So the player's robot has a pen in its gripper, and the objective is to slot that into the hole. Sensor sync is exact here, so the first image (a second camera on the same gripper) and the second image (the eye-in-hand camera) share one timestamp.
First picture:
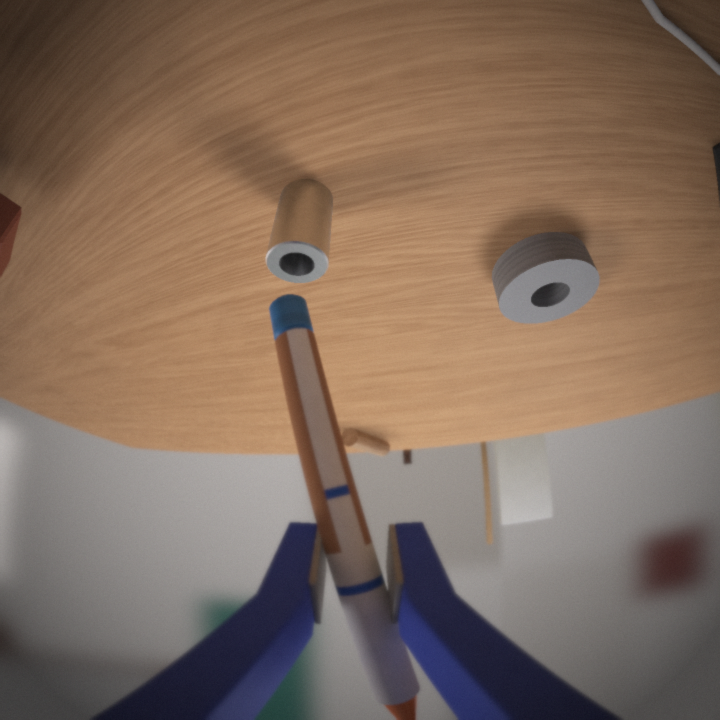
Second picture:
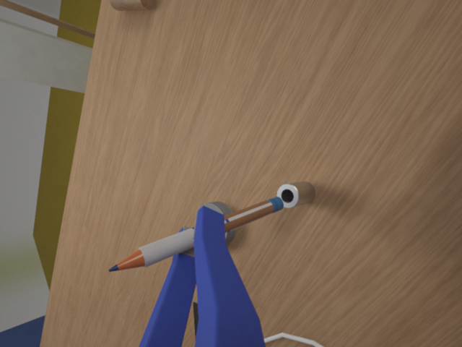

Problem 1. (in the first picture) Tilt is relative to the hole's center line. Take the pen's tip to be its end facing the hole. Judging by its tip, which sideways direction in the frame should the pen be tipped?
Right
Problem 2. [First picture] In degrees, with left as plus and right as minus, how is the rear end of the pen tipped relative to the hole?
-15°
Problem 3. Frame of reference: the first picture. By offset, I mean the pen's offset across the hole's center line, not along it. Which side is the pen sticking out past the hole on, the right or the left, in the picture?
left
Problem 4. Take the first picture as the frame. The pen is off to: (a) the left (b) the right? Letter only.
a
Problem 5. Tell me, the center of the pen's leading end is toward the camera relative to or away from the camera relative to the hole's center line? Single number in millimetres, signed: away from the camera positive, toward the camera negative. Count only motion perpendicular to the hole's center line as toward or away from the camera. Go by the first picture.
-3
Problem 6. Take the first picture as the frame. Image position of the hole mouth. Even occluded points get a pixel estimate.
(296, 264)
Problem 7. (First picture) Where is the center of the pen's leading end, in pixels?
(287, 303)
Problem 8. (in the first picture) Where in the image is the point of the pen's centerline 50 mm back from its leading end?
(349, 548)
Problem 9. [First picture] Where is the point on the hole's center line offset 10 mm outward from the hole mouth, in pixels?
(292, 297)
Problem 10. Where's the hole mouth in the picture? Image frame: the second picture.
(287, 196)
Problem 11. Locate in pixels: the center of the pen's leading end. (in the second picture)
(279, 202)
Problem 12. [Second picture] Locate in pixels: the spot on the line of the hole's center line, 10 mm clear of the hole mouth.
(279, 197)
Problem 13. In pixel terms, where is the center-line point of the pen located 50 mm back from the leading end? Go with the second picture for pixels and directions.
(207, 231)
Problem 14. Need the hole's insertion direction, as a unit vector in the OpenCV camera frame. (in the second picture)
[0.66, -0.03, 0.75]
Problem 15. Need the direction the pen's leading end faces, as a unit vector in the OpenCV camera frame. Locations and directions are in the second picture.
[0.79, -0.20, 0.58]
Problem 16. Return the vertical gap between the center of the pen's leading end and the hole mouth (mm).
14 mm
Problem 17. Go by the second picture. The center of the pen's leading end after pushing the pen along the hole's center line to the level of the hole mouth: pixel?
(290, 200)
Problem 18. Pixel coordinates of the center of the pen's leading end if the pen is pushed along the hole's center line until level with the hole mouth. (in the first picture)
(293, 255)
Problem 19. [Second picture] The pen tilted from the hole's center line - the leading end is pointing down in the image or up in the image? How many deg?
up, 6°
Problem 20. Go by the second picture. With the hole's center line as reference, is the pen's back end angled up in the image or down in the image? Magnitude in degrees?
down, 6°
